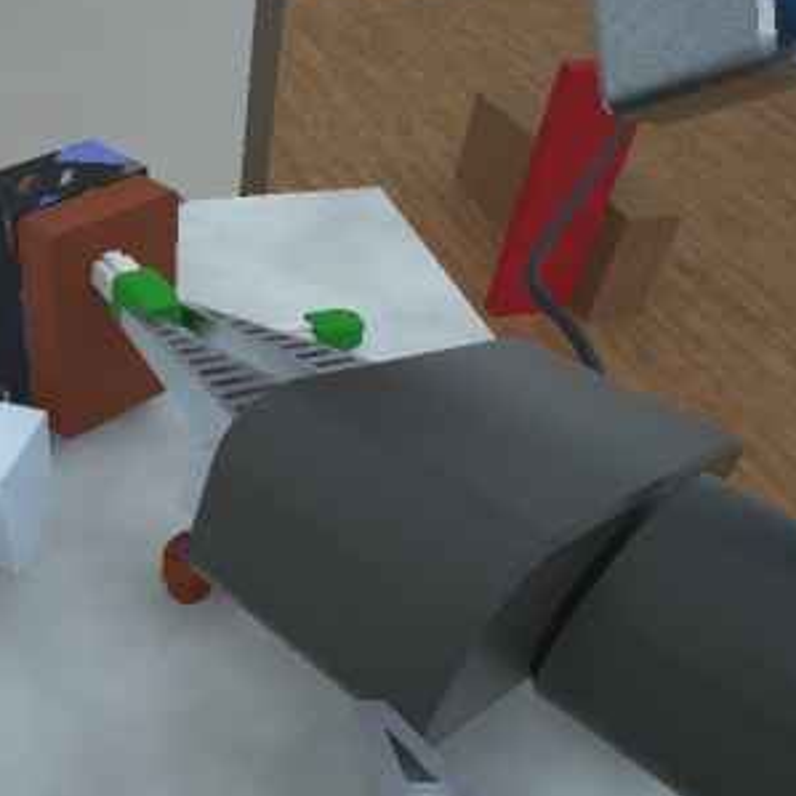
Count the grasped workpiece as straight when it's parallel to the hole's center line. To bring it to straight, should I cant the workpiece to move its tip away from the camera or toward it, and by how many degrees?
Tip toward the camera, 10°
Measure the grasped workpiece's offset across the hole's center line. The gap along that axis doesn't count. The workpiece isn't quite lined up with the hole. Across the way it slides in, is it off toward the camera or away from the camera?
toward
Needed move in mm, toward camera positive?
-3.2 mm
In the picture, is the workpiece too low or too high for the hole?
It's too high in the picture.
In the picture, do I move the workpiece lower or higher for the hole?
Move it lower in the picture.
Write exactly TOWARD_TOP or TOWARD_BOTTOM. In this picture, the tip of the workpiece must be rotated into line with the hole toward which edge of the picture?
TOWARD_BOTTOM
